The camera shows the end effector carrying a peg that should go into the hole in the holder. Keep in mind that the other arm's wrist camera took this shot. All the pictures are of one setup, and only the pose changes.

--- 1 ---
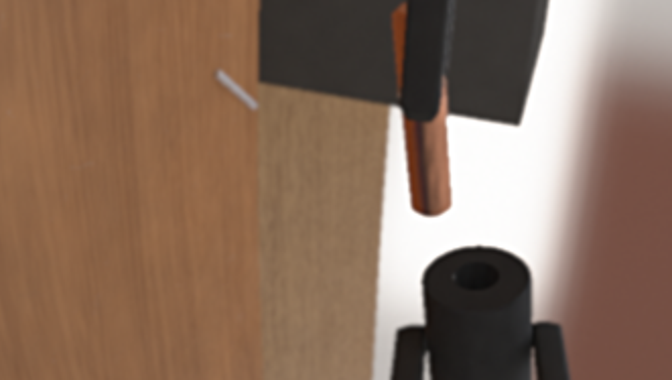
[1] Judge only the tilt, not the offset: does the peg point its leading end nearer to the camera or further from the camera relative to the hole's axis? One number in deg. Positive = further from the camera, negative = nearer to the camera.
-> 0

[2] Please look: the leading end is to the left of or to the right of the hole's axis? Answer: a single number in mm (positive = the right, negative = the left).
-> -6

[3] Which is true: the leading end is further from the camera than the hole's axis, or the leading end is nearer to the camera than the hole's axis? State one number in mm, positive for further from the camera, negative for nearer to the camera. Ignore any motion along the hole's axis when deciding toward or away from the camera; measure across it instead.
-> 4

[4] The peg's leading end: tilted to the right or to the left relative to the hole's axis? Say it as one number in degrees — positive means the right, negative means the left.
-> 1
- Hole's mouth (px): (476, 276)
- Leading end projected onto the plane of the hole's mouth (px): (435, 260)
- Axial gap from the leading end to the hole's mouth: 10 mm

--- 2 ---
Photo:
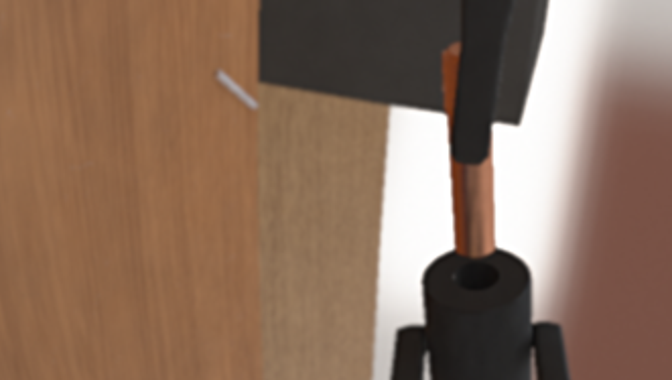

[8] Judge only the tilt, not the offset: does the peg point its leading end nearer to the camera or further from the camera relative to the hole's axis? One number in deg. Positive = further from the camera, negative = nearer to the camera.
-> 0

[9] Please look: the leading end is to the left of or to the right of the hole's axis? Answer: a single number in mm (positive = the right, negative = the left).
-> 0

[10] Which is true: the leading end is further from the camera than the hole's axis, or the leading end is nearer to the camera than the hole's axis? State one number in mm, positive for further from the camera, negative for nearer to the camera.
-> 0

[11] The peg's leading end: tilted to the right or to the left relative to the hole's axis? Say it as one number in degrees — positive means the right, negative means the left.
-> 0
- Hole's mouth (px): (476, 276)
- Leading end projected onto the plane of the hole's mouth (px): (476, 276)
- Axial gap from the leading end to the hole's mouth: 5 mm

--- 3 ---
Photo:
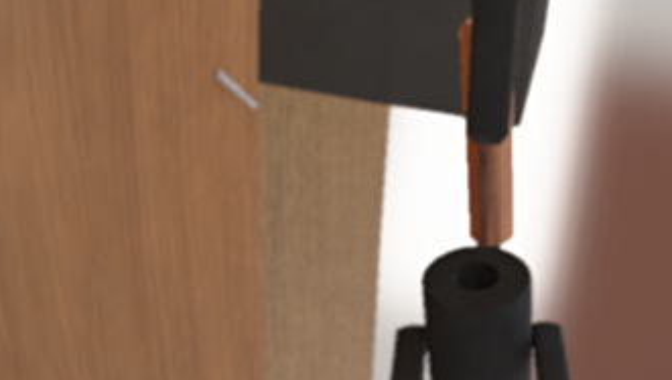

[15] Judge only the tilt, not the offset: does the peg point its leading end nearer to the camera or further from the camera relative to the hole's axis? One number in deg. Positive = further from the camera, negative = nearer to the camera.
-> -2

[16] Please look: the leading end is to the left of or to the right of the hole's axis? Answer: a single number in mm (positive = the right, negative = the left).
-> 2

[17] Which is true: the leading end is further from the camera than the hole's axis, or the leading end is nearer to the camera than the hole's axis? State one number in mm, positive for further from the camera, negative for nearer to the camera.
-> -5

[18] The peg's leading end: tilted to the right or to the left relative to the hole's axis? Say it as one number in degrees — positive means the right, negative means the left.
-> 0
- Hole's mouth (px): (476, 276)
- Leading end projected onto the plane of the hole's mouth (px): (493, 297)
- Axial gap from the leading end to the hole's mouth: 11 mm

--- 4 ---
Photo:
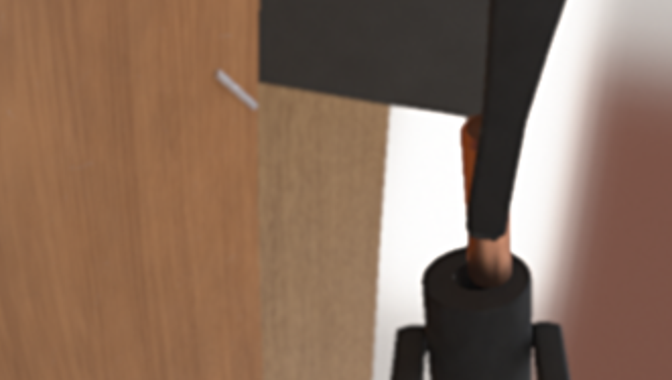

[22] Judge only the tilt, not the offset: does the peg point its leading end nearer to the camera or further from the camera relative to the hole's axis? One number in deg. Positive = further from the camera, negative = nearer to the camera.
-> 18

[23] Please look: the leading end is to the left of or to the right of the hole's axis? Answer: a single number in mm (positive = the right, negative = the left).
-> 2

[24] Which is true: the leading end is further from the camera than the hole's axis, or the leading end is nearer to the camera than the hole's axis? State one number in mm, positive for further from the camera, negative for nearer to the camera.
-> 0

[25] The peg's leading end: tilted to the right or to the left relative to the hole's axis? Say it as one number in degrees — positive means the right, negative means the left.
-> 0
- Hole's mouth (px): (476, 276)
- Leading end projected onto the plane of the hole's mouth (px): (490, 277)
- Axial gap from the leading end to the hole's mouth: 1 mm

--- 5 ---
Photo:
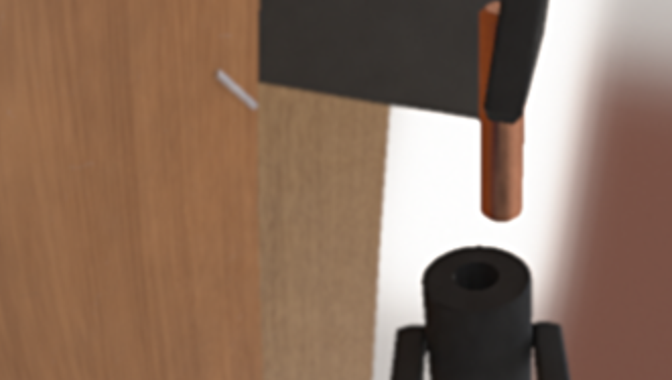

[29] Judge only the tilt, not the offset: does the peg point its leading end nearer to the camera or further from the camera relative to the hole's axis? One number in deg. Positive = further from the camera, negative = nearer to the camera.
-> -1

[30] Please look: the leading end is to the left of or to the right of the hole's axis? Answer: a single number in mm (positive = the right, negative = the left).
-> 4

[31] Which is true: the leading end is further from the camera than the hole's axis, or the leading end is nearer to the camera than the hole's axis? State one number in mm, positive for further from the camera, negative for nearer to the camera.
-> 2

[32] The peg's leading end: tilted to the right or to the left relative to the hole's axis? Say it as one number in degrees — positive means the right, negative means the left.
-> -2
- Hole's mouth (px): (476, 276)
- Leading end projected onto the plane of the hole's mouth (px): (502, 267)
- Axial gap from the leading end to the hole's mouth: 10 mm

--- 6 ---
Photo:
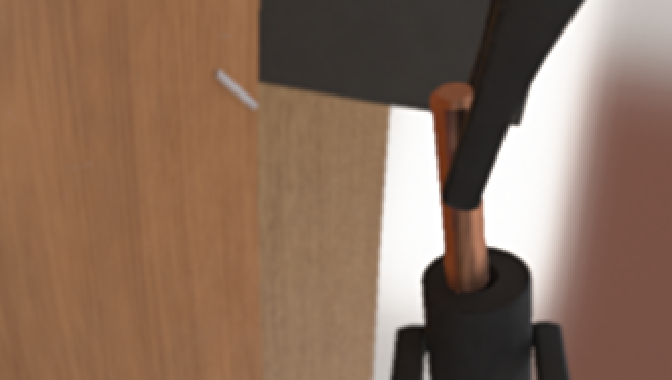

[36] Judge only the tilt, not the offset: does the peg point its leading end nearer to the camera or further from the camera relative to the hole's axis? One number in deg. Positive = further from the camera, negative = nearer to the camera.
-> 0

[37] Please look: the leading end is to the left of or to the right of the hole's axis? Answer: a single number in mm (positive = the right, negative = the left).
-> -1

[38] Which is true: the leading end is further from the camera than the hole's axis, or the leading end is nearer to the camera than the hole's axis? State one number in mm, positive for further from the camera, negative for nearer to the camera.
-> -2

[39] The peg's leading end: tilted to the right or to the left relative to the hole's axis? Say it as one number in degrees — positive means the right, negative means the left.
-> 1
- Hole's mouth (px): (476, 276)
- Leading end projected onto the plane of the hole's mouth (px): (467, 283)
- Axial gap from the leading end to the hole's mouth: 0 mm

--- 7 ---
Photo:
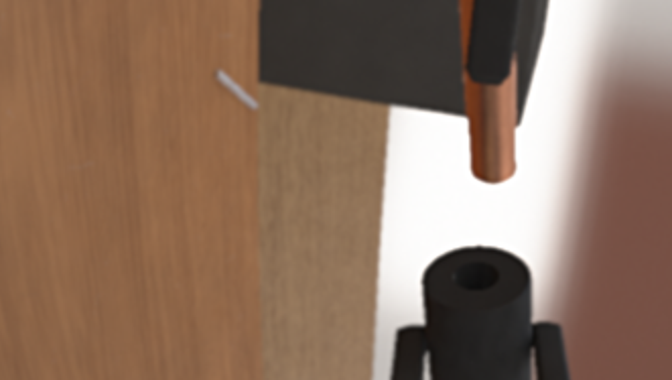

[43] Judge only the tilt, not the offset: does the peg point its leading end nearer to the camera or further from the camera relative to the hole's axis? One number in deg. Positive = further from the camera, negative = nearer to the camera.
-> 6

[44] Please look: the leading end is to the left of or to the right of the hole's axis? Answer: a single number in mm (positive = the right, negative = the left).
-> 3

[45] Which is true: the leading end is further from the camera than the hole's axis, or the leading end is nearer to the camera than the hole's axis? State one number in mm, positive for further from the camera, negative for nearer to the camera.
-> -3

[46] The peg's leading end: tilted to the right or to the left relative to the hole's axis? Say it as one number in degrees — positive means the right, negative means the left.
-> 0
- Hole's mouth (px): (476, 276)
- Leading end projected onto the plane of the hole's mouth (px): (496, 289)
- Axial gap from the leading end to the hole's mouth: 20 mm

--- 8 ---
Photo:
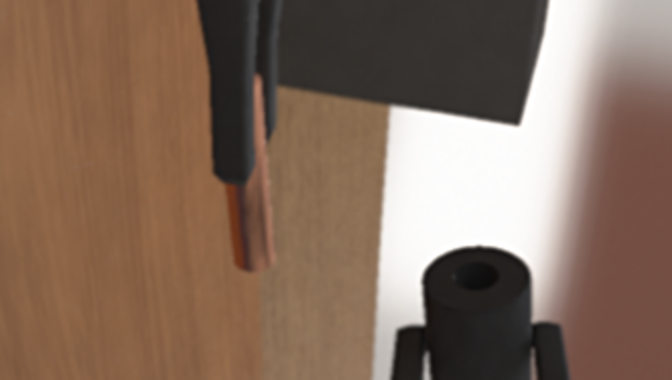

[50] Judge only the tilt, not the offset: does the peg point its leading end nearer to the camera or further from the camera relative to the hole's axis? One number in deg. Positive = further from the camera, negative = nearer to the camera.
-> -1

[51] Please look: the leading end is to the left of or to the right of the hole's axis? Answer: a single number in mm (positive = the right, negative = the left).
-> -34

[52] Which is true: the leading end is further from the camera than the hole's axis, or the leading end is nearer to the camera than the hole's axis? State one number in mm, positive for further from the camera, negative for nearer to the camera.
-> 7

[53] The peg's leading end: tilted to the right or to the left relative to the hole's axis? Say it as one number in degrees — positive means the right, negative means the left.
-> -5
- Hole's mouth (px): (476, 276)
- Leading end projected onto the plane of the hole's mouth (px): (256, 274)
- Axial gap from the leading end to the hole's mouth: 2 mm
